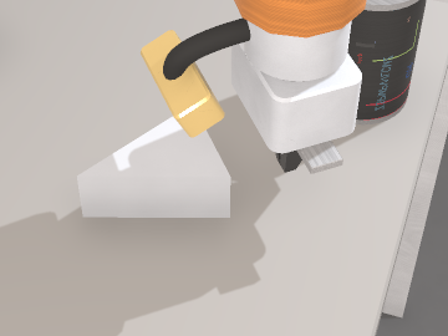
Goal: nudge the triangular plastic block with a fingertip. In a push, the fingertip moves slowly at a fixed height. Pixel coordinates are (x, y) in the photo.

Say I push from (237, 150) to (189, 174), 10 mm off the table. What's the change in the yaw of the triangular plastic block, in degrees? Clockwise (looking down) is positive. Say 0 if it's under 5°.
0
